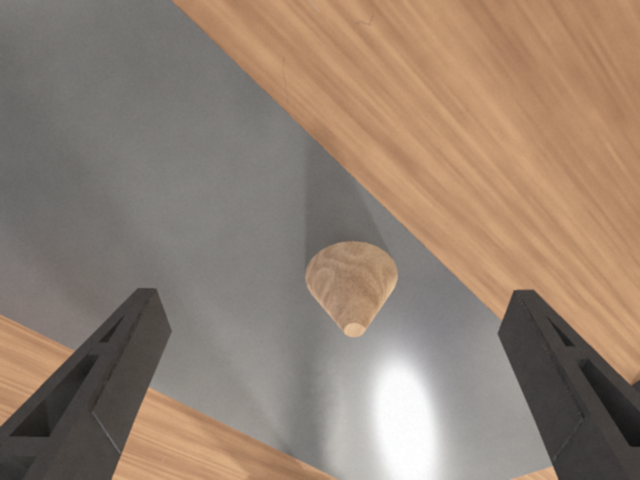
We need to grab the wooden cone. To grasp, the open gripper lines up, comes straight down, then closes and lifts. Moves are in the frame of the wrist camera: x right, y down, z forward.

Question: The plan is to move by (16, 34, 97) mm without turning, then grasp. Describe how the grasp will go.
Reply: The fingers miss it, and close on air.

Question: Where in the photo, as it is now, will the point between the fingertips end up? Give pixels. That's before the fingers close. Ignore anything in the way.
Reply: (356, 342)

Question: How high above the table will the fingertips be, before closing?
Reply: 24 mm

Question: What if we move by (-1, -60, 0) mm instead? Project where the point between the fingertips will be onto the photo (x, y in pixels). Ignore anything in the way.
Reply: (328, 98)

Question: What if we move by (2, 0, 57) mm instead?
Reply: (333, 287)

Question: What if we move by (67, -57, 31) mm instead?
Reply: (515, 138)

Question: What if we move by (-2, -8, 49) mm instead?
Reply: (324, 268)
